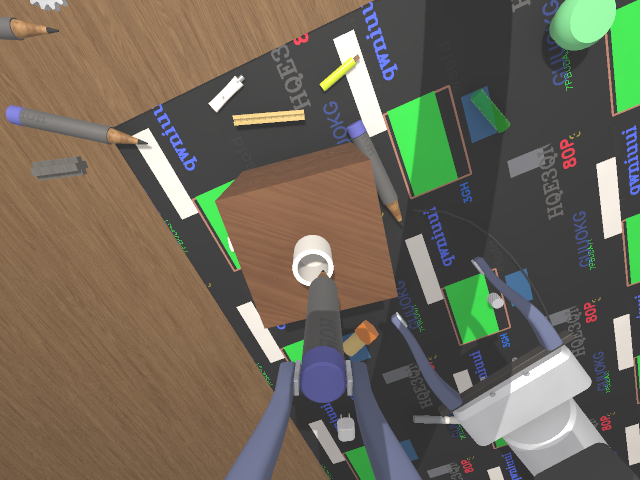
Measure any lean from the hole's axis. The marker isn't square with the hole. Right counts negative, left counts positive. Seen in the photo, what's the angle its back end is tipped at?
2°

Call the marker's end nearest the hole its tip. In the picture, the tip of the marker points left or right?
right

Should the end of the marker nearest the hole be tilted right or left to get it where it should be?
left

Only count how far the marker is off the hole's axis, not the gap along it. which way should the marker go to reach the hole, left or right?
left

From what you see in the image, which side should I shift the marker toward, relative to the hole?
The left

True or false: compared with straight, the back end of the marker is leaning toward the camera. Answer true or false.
true

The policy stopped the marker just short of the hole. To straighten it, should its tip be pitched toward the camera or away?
Its tip should be pitched toward the camera.

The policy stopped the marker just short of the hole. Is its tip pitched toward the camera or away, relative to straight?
Its tip is pitched away from the camera.
